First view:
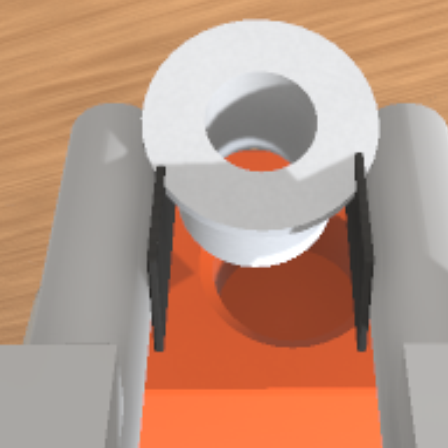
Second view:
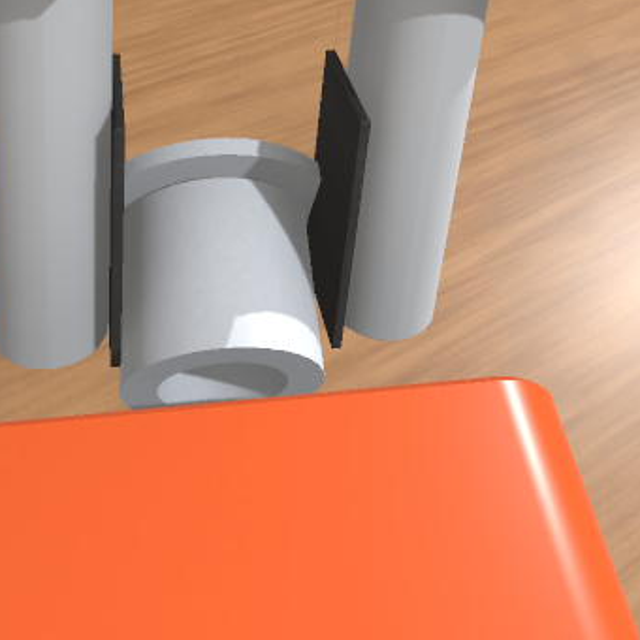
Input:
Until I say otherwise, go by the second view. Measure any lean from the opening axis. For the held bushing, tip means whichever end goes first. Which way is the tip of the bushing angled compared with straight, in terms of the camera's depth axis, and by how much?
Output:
Away from the camera, 6°
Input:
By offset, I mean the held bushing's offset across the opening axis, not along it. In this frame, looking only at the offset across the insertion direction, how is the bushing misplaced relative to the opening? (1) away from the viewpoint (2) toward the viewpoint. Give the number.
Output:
1
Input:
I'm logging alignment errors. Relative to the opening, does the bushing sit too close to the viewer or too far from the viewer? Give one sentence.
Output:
It sits too far from the viewer.
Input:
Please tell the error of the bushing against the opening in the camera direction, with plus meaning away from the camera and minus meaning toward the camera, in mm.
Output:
+3.0 mm
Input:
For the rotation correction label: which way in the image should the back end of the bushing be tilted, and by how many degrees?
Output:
Left, 3°
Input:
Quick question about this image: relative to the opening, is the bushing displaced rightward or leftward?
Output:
It's displaced leftward.
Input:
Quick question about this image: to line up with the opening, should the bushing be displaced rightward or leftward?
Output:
It should be displaced rightward.
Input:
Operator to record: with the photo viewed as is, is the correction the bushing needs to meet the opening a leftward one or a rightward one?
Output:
Rightward
